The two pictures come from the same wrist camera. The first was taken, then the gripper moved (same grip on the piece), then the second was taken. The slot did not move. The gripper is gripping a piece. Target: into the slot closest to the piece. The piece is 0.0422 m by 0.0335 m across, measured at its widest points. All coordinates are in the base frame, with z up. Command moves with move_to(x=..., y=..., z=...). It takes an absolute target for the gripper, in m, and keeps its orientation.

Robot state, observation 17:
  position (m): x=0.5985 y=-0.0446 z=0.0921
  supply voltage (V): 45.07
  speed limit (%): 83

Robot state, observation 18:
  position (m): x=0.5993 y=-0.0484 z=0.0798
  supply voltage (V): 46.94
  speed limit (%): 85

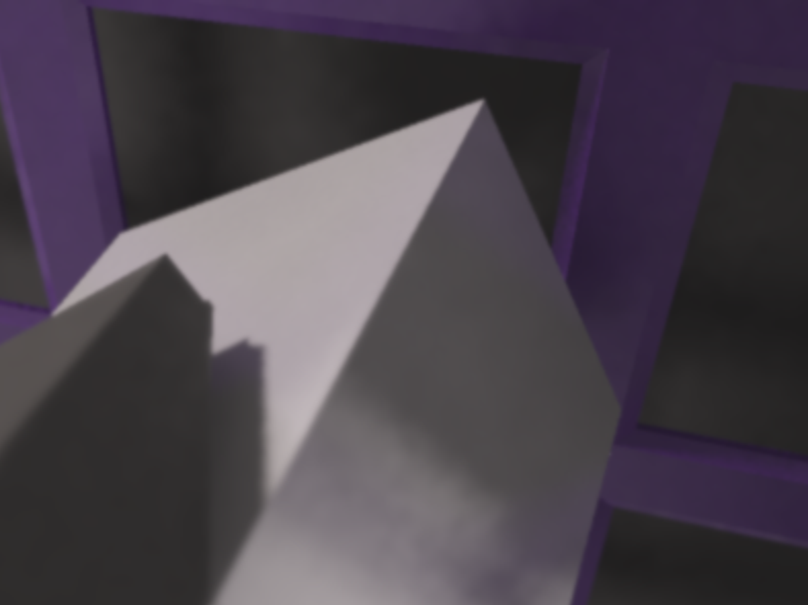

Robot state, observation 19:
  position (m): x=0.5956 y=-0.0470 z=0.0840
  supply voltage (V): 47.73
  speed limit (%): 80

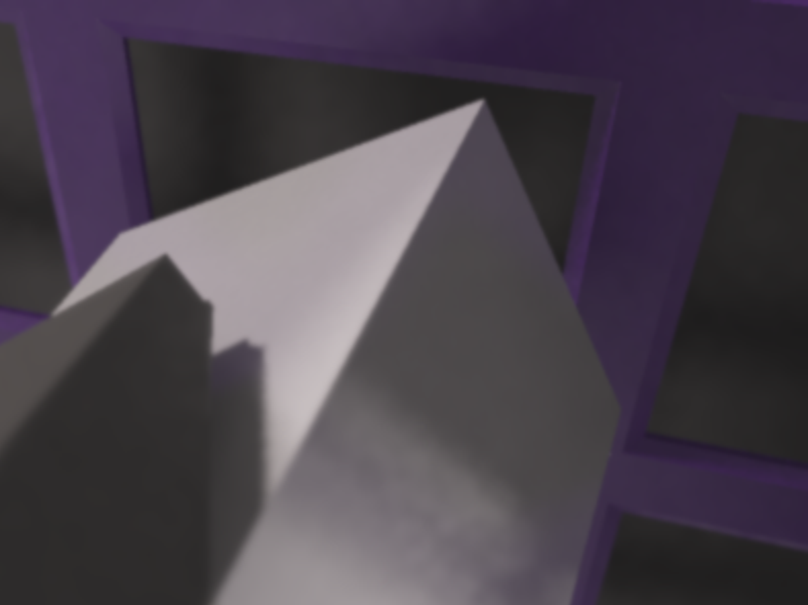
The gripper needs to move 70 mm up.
move_to(x=0.5956, y=-0.0470, z=0.1540)
